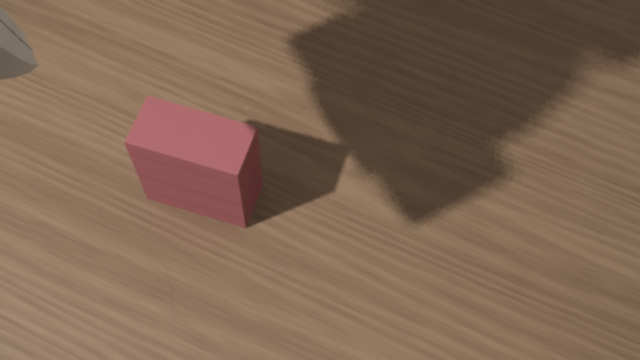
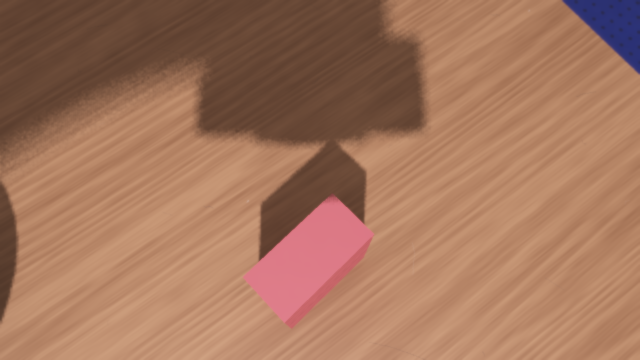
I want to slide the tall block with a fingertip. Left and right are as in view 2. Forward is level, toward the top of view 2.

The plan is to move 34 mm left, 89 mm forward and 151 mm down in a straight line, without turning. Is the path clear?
No.
